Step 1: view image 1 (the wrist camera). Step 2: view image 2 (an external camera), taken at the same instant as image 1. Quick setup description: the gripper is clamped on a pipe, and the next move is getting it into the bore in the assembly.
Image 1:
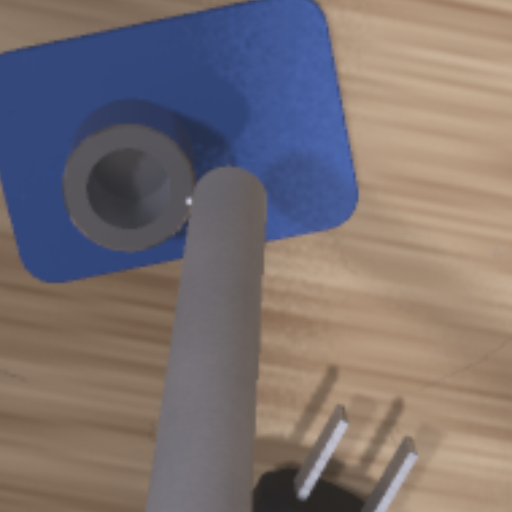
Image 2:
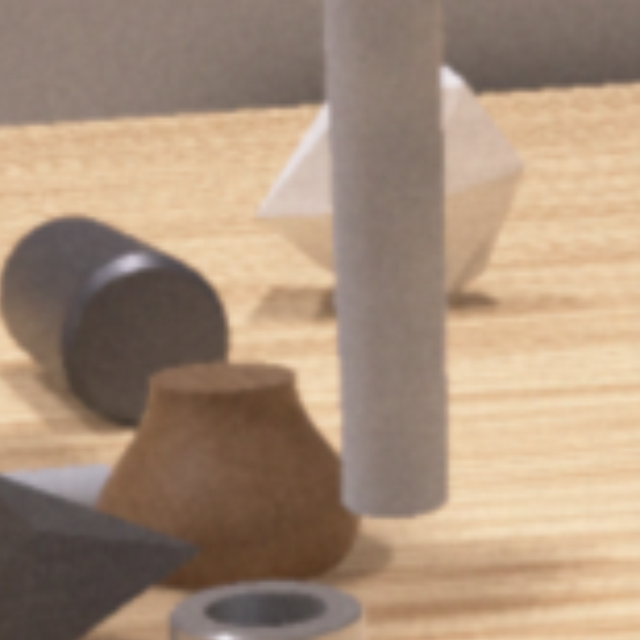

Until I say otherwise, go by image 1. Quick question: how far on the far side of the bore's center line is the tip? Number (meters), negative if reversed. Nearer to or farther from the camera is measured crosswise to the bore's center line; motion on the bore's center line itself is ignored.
-0.001
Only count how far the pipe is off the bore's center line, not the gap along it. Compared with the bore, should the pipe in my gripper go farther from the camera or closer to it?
It should go farther from the camera.
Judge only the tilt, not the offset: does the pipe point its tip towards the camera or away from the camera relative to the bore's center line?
towards
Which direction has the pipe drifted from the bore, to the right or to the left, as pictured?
It has drifted to the right.
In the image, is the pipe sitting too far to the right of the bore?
Yes
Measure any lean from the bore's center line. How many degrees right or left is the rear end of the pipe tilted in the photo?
4° left.
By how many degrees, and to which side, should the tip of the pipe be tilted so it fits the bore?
4° to the left
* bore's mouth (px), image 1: [128, 189]
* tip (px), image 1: [229, 200]
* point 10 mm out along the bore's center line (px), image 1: [126, 208]
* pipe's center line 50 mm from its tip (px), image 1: [212, 375]
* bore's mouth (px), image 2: [266, 608]
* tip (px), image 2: [396, 498]
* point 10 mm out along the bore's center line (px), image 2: [262, 513]
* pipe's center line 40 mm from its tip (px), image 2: [385, 104]
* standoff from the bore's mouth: 0.009 m
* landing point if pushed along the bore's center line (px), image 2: [397, 586]
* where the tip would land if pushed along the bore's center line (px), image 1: [227, 182]
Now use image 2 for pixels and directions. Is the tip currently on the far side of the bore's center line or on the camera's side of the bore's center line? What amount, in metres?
far side, 0.006 m
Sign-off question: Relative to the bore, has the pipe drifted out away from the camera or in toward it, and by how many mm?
Out away from the camera, 6 mm
